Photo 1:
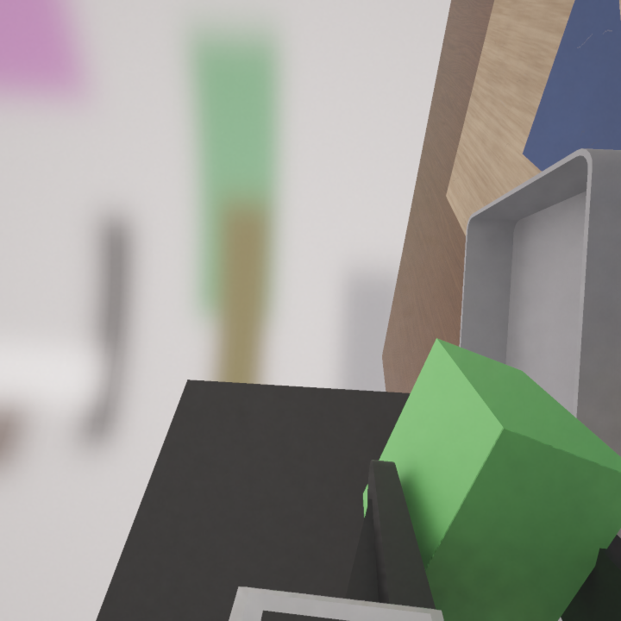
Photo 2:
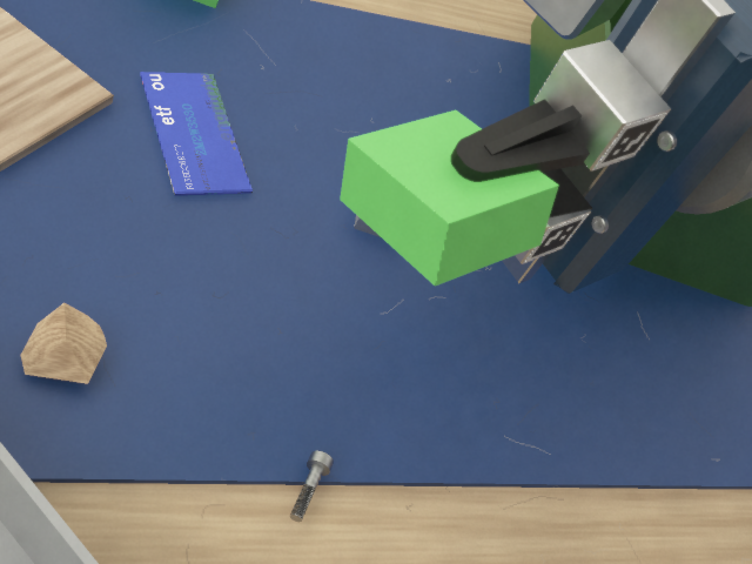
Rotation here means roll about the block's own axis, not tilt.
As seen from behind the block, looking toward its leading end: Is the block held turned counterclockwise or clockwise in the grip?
clockwise
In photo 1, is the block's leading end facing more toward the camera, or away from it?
away
